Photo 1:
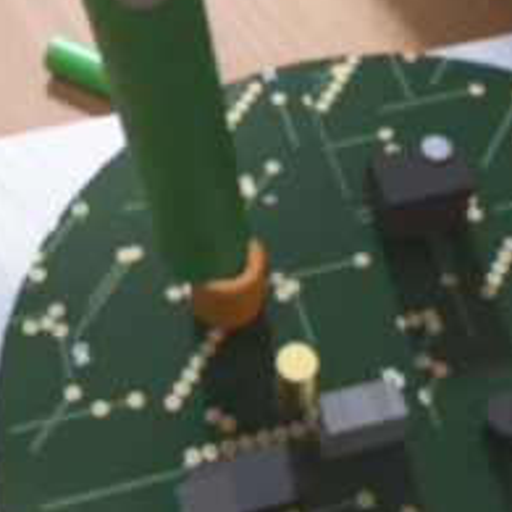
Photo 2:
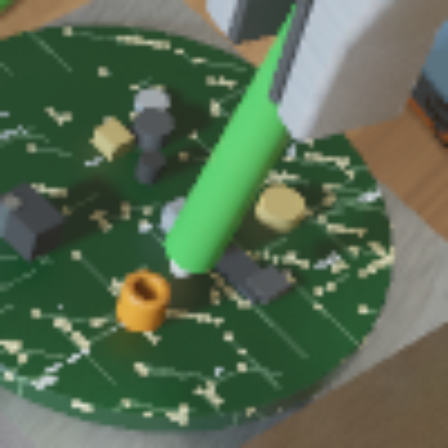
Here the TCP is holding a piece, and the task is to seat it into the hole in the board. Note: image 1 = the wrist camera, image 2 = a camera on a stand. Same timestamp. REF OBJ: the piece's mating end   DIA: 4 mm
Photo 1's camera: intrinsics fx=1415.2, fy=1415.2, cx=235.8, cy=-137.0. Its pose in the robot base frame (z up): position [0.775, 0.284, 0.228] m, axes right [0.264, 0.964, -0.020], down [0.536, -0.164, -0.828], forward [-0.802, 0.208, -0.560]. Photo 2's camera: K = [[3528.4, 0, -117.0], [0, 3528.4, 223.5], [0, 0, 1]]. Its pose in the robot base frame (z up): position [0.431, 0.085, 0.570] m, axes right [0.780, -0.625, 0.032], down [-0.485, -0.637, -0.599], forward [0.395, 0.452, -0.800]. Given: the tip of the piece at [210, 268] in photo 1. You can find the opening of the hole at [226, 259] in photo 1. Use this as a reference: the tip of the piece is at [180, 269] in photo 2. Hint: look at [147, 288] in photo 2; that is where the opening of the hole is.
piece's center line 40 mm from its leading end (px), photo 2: [266, 117]
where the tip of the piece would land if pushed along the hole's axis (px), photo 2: [174, 289]
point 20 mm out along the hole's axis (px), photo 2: [172, 205]
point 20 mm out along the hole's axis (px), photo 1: [229, 136]
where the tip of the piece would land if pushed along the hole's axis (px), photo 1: [210, 295]
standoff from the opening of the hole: 5 mm
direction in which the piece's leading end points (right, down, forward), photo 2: [-0.26, 0.58, 0.77]
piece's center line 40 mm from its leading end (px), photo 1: [148, 15]
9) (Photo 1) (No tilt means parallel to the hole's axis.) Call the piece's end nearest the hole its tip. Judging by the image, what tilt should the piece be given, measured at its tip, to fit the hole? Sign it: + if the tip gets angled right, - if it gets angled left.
-7.0°
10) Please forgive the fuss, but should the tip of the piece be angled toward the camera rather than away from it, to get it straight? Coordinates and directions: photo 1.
Yes
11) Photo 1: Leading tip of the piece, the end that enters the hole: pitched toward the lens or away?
Away
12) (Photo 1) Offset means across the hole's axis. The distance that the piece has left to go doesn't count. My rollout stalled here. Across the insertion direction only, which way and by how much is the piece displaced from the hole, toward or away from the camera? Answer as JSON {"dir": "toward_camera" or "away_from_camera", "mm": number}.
{"dir": "toward_camera", "mm": 4}
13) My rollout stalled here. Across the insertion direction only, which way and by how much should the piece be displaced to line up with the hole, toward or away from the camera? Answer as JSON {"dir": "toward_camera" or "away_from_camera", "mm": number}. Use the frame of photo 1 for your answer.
{"dir": "away_from_camera", "mm": 4}
